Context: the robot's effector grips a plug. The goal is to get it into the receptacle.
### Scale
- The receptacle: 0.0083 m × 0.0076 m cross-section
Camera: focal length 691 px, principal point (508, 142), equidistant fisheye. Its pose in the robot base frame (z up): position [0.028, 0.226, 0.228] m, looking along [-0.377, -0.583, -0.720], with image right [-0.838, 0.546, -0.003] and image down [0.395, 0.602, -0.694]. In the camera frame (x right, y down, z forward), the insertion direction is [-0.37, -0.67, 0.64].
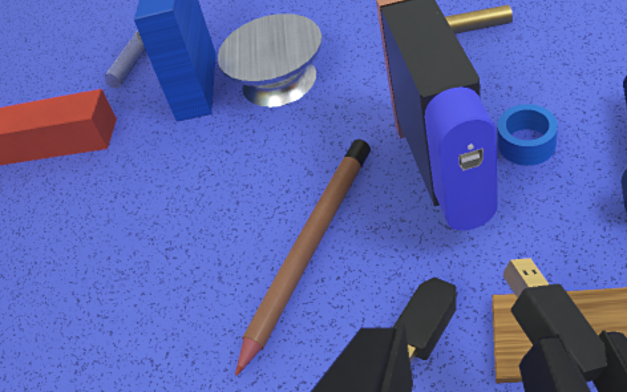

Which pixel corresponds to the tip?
(514, 266)
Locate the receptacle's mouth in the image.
(471, 159)
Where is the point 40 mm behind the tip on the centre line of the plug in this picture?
(587, 371)
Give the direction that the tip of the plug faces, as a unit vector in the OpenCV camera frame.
[-0.49, -0.63, 0.61]
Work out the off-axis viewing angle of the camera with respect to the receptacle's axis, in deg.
50°
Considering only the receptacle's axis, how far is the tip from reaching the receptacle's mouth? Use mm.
46.3 mm
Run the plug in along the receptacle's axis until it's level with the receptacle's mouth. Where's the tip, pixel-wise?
(463, 160)
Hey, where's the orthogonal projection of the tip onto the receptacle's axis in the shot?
(523, 264)
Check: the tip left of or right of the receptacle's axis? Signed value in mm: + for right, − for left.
-2.6
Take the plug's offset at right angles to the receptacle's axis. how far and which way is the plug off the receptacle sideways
2.6 mm left
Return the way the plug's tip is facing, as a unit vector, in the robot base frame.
[-0.07, -1.00, 0.00]
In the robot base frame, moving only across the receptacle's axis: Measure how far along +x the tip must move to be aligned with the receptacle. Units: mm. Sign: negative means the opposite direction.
-2.8
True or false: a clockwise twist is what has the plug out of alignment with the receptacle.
True
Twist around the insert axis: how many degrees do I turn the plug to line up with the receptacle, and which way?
30°, counterclockwise
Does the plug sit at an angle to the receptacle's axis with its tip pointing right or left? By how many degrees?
Left, 7°
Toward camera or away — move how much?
1.4 mm away from the camera.
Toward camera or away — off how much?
1.4 mm toward the camera.
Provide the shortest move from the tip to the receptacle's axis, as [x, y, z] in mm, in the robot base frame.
[-2.8, 0.6, -0.7]
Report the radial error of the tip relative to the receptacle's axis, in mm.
3.0 mm
